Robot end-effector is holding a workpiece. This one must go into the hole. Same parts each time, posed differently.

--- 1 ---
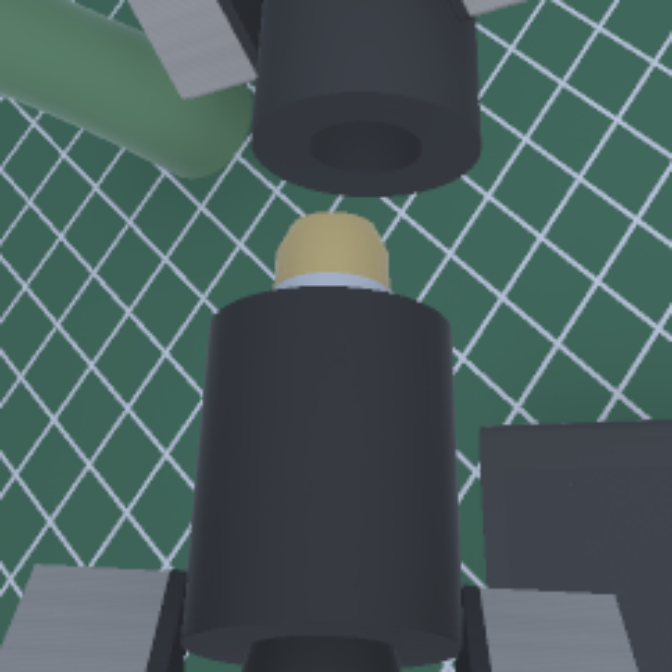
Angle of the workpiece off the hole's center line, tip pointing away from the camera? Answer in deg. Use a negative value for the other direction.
1
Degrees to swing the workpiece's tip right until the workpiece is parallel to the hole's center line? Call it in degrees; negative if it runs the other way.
1
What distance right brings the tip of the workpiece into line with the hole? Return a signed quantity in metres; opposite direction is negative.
0.0031

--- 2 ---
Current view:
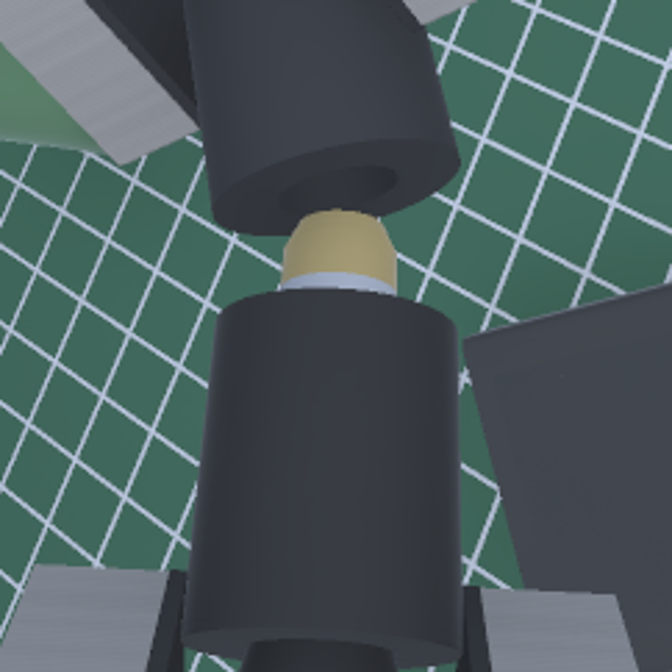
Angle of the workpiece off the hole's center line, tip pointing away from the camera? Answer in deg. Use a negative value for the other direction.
6
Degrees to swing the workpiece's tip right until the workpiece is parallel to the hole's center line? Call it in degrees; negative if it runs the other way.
-14
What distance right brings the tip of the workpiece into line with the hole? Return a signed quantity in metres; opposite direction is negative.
0.0004

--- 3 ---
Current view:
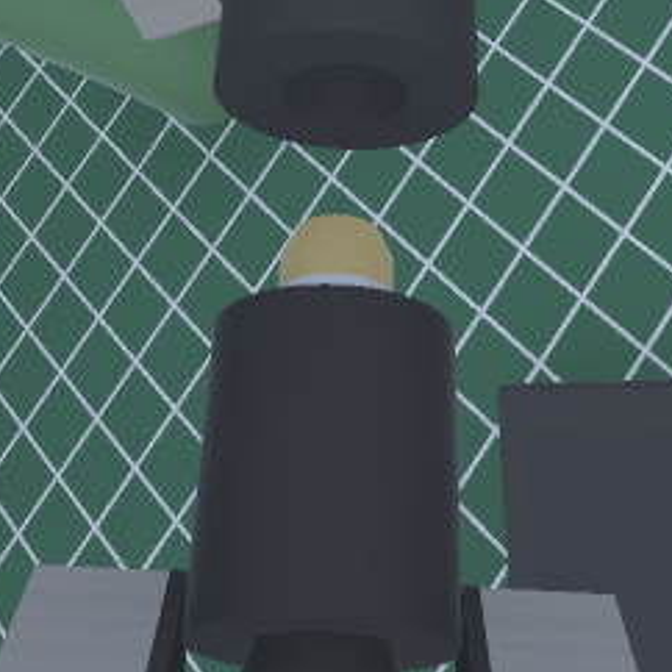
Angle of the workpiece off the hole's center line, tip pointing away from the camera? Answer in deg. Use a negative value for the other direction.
5
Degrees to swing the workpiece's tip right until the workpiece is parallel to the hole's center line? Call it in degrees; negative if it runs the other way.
1
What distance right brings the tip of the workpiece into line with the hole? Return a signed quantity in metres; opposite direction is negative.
0.0001

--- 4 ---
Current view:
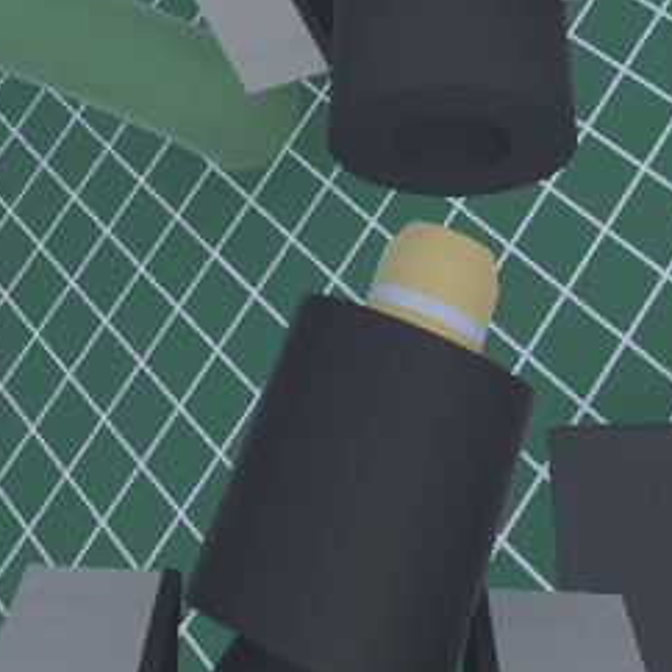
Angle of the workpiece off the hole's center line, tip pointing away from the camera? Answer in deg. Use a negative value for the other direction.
-8
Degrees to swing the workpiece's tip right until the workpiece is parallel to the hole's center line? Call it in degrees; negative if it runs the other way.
-20
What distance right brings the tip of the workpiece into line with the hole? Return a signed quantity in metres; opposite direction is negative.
0.0002

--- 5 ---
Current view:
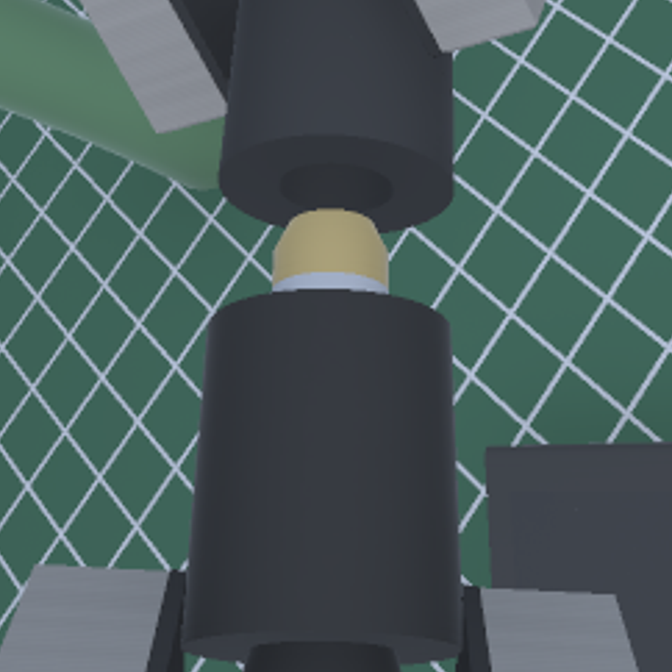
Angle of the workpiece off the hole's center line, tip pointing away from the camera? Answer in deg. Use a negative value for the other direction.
-1
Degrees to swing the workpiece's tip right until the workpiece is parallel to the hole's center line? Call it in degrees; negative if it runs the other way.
2
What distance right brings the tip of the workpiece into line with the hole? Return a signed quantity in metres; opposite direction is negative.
0.0003

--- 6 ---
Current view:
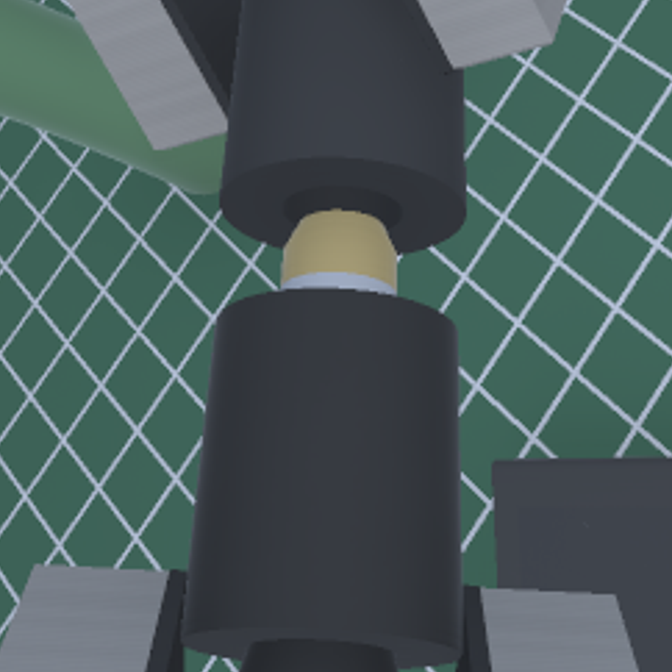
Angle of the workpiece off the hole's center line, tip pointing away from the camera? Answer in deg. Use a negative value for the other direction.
0
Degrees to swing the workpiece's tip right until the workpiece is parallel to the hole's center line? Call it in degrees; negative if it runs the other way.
0
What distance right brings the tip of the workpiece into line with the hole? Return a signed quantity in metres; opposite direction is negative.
0.0000

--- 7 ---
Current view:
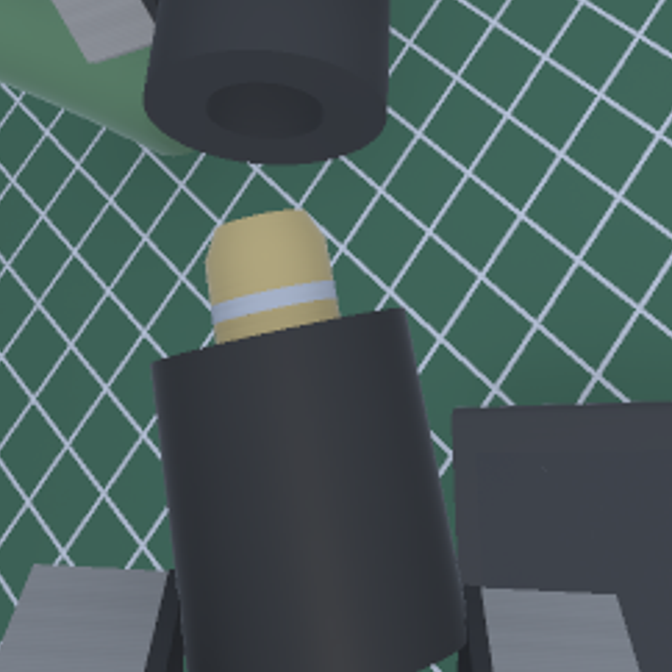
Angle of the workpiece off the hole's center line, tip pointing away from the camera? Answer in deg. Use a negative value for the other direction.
-15
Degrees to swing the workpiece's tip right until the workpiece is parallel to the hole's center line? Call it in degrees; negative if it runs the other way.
15
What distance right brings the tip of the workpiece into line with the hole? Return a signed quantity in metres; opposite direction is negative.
-0.0006

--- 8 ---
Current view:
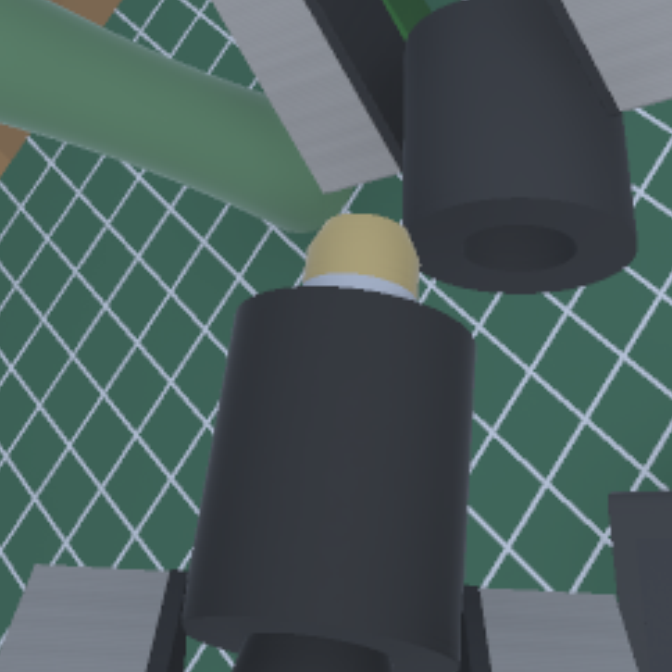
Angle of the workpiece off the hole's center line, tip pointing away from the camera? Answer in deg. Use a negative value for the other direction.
0
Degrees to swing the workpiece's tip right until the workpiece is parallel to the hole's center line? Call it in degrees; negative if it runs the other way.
-4
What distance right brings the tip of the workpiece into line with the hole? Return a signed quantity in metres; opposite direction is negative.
0.0157
